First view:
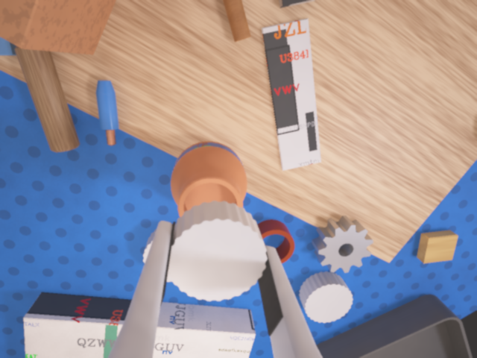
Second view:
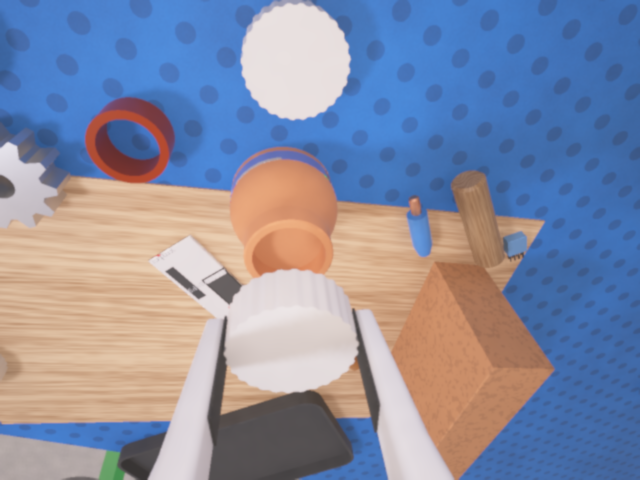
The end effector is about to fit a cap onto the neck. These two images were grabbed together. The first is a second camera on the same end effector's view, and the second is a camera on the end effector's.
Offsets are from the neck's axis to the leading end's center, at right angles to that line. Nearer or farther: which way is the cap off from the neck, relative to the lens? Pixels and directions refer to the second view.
Nearer
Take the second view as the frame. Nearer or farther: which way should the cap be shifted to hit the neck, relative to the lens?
Farther
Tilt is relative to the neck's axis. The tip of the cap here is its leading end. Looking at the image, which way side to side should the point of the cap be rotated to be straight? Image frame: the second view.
Left
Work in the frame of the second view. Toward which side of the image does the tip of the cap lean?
Right
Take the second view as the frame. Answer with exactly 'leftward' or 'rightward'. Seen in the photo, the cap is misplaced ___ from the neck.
leftward
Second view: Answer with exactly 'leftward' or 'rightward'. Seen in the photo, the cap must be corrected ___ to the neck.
rightward
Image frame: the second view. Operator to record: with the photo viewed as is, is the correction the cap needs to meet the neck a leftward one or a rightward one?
Rightward
